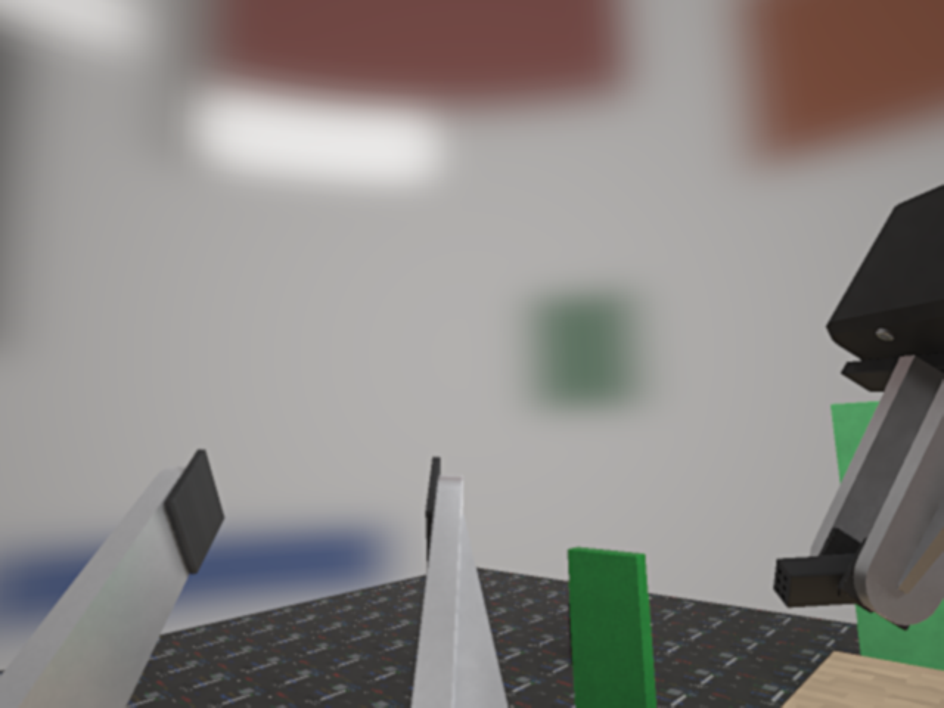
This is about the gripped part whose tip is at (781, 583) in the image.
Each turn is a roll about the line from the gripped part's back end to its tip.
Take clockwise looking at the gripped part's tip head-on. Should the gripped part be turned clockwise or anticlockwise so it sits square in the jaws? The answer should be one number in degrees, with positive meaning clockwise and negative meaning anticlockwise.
-21

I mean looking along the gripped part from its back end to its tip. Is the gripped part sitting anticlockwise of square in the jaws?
yes

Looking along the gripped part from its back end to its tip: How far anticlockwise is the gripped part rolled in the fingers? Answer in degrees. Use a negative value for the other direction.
+21

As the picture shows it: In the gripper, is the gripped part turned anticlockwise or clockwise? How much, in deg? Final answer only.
21° clockwise
